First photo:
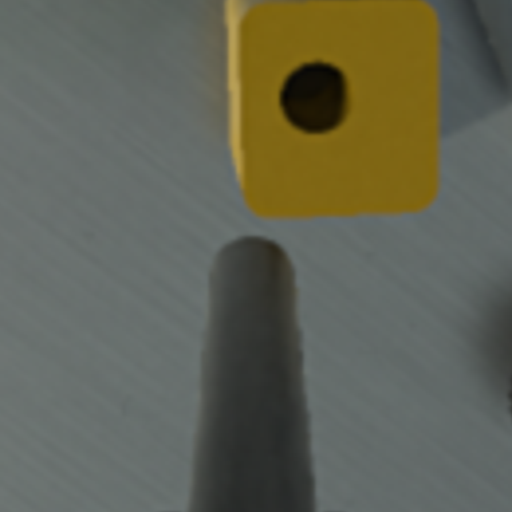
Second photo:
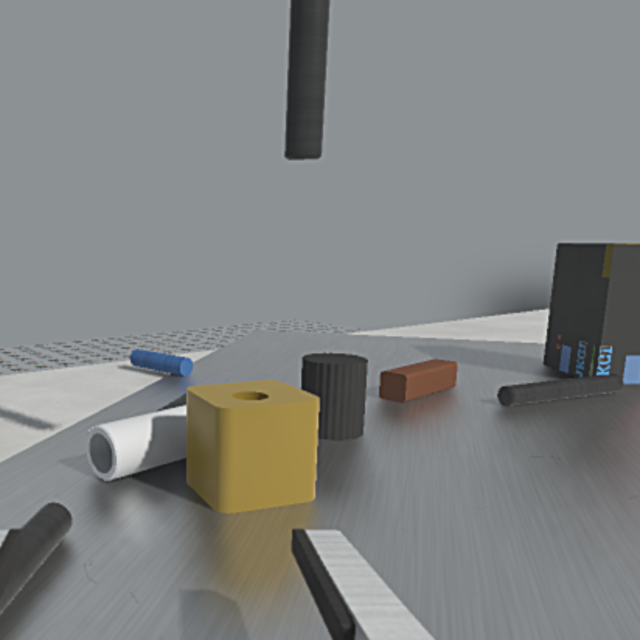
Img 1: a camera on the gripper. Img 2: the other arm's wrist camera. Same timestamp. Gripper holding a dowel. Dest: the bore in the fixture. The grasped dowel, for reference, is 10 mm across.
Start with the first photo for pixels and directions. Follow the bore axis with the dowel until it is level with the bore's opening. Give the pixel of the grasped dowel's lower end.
(222, 144)
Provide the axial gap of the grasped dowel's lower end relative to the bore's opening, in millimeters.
69.2
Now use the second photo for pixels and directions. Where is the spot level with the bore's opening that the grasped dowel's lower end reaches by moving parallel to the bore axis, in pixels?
(293, 405)
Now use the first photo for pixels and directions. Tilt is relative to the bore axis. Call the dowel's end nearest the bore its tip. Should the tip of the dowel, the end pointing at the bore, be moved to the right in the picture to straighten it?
No
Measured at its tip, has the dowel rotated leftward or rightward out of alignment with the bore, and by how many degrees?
Rightward, 3.9°
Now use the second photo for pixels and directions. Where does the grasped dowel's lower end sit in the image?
(302, 159)
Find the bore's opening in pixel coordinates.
(250, 395)
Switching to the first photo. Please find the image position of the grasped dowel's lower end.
(252, 276)
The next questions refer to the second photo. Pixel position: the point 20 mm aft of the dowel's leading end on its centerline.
(306, 79)
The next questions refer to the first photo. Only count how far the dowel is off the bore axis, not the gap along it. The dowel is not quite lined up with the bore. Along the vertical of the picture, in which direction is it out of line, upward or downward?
Downward
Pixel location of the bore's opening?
(316, 98)
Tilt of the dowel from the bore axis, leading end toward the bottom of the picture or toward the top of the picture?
Down
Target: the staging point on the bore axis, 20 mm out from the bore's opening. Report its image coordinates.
(331, 124)
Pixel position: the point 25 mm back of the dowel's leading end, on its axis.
(252, 344)
